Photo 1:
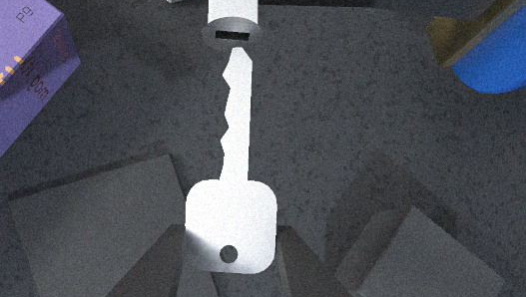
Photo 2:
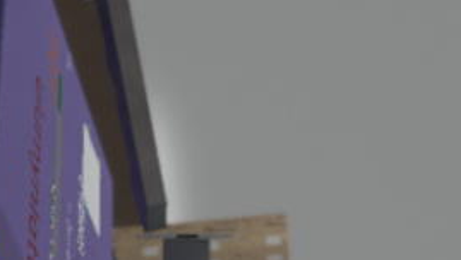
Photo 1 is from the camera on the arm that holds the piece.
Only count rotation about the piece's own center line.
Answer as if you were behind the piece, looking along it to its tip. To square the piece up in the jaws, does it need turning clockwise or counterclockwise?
Clockwise
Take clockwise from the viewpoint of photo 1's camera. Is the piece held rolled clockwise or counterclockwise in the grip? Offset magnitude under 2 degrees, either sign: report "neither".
Counterclockwise
